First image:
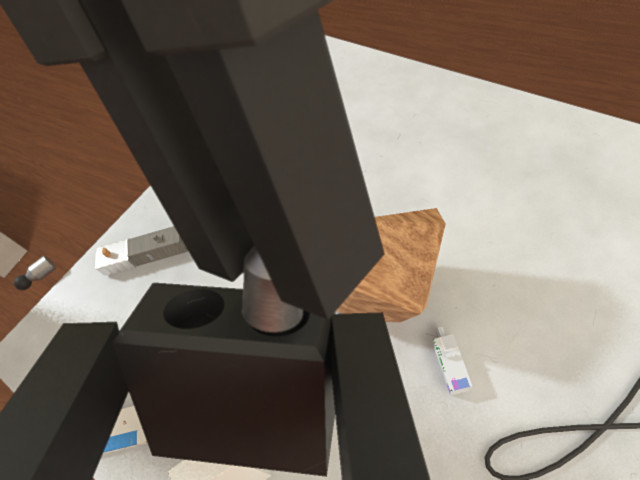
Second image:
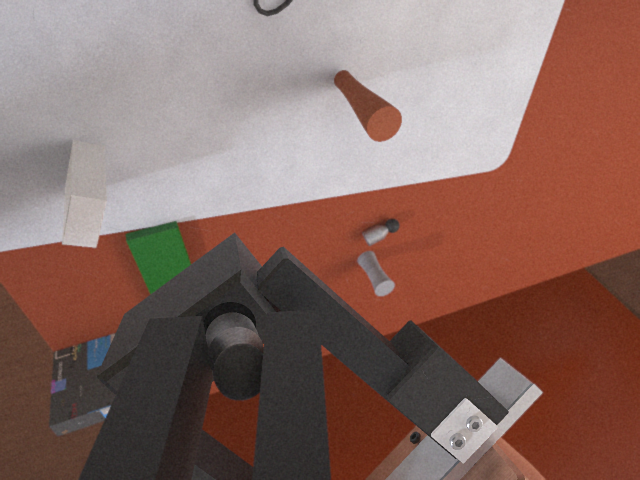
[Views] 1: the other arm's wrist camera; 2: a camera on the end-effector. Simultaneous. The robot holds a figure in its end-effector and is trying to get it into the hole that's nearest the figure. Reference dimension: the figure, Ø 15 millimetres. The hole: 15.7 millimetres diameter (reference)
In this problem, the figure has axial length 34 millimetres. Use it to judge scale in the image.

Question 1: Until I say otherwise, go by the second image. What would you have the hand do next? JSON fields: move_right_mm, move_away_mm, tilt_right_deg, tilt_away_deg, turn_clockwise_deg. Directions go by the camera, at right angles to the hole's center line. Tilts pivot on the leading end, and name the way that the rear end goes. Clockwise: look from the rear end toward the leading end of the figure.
{"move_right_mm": -0.2, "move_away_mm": -2.3, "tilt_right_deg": -4, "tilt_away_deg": 7, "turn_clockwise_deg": 0}
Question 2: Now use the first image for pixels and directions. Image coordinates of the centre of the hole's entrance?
(279,314)
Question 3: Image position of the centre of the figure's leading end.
(272,313)
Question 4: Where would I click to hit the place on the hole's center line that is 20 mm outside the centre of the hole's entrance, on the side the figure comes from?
(273,249)
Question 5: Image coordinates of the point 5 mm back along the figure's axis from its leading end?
(273,297)
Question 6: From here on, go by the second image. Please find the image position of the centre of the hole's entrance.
(229,326)
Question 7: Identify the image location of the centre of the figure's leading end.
(231,336)
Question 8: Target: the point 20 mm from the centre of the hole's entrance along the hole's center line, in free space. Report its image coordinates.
(232,358)
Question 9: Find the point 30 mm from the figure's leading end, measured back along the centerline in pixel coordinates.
(242,375)
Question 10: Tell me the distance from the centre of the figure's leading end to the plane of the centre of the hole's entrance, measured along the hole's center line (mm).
2.1 mm
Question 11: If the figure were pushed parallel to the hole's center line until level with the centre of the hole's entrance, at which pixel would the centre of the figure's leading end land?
(230,333)
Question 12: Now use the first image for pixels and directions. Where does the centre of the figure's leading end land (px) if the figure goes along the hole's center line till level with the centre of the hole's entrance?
(273,319)
